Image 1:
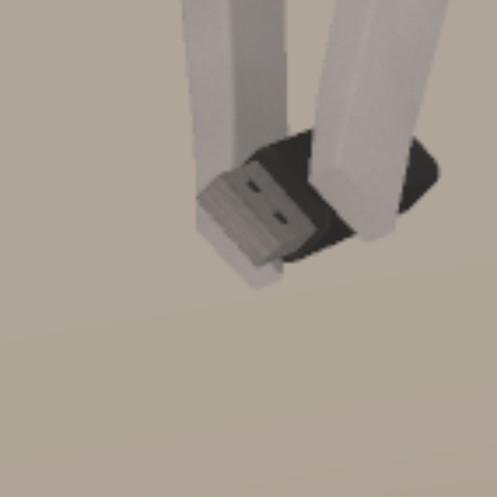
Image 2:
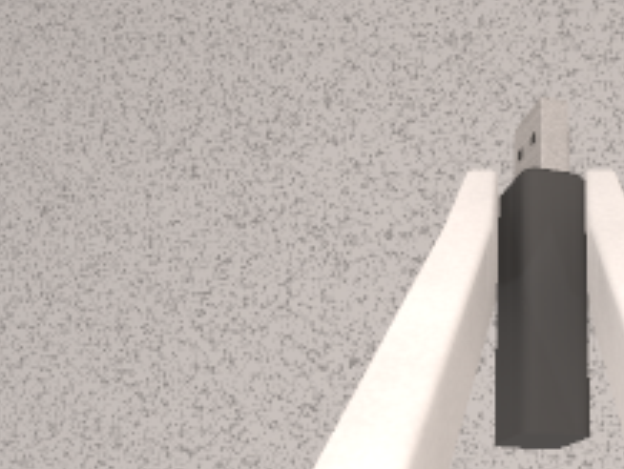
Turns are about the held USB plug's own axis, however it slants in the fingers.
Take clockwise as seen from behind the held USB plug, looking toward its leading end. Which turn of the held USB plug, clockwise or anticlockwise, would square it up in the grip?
anticlockwise
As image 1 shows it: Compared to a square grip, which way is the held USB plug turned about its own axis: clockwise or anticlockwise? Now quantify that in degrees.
anticlockwise, 21°
